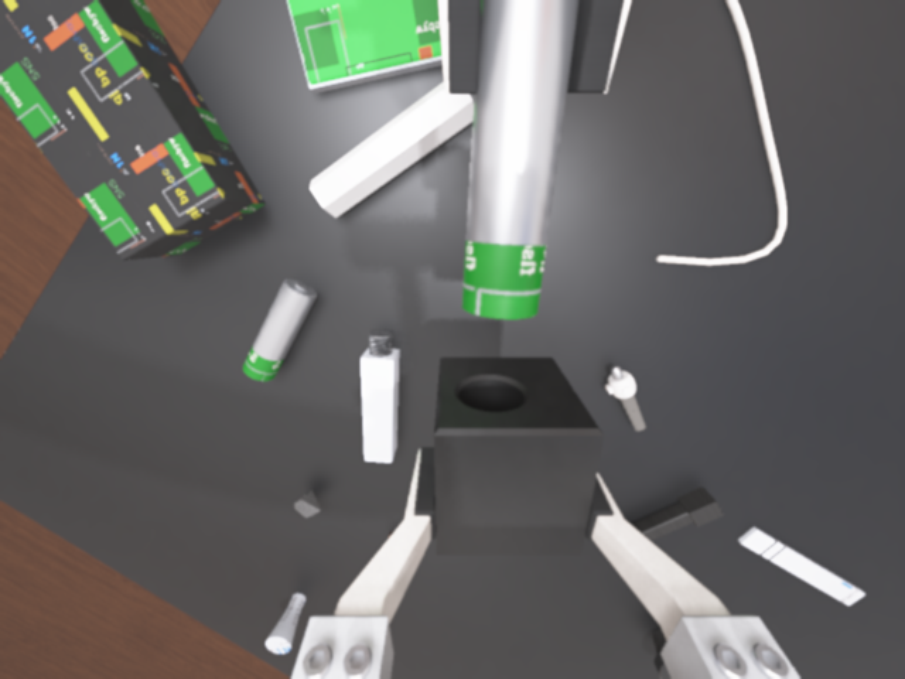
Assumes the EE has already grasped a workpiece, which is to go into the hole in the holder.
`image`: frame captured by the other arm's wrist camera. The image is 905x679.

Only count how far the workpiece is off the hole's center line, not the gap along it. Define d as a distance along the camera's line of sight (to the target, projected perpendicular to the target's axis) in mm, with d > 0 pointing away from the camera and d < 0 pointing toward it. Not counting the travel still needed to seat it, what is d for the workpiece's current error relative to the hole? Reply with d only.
-6.7
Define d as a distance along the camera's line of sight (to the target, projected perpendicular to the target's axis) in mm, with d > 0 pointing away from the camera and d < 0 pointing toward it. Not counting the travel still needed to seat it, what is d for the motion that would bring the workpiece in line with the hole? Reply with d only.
6.7
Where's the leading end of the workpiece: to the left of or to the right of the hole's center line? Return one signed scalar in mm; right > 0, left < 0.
+1.1
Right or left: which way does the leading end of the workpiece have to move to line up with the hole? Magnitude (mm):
Left, 1.1 mm
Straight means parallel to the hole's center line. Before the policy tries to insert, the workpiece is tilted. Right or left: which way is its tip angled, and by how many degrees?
Left, 2.4 degrees
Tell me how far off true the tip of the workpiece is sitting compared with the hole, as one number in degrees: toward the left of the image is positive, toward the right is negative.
2.4°
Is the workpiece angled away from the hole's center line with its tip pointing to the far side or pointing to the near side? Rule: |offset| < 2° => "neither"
Near side
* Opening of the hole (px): (491, 391)
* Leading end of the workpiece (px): (499, 310)
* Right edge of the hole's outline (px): (524, 393)
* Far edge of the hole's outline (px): (492, 376)
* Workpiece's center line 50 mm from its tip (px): (519, 101)
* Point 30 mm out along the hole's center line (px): (495, 303)
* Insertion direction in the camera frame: [0.00, 0.93, 0.36]
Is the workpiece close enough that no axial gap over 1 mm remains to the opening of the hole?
No
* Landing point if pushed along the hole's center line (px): (494, 402)
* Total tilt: 4.0°
